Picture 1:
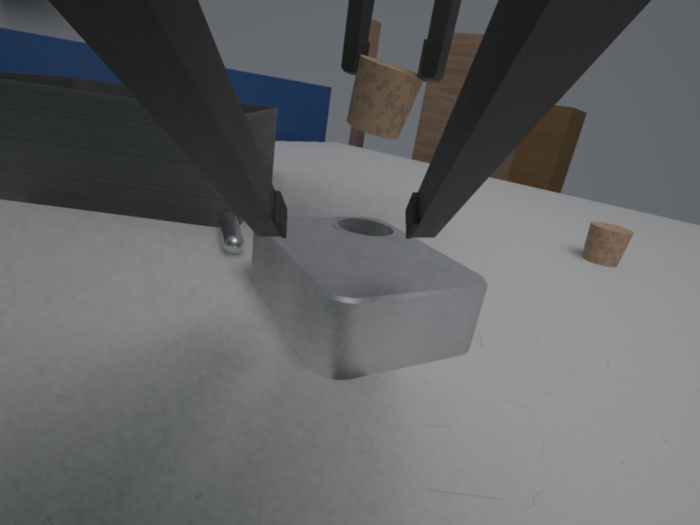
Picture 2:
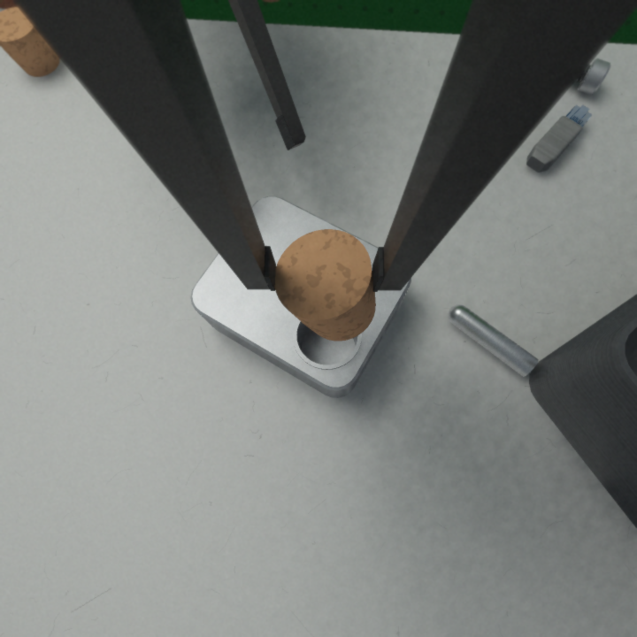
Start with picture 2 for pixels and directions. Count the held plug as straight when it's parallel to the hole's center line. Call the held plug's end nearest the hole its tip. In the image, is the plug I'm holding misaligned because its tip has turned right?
Yes
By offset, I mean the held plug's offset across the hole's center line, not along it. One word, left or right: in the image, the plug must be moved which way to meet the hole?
left
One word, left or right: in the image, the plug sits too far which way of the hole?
right
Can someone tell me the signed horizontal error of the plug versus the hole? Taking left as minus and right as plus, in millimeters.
+6 mm
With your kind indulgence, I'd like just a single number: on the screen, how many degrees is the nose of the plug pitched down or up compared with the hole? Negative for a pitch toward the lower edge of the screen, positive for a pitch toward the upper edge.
-3°
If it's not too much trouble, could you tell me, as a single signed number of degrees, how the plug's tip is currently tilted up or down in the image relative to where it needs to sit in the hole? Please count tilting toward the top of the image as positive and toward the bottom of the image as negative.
-3°
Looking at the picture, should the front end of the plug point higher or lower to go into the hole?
higher
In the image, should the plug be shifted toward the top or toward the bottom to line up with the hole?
Toward the top
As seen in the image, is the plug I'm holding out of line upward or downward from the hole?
downward
